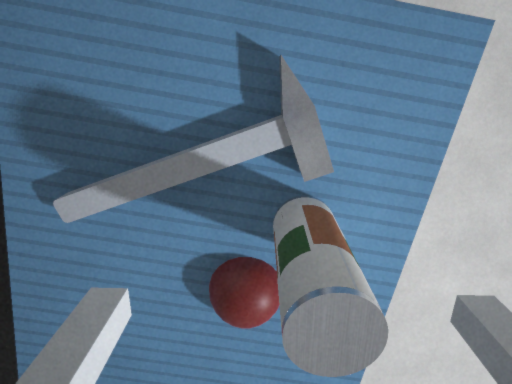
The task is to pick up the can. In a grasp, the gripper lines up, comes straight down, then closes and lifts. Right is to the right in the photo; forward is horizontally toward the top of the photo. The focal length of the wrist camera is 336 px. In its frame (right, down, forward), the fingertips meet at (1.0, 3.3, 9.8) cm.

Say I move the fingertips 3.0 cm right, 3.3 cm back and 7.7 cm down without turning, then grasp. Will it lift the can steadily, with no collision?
No

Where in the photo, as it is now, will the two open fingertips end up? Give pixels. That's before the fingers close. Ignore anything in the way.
(246, 262) and (421, 265)

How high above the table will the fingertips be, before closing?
11.1 cm

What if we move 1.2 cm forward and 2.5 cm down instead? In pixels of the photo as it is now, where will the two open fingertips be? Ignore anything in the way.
(151, 228) and (421, 233)

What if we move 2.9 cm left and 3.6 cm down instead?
(90, 241) and (328, 246)
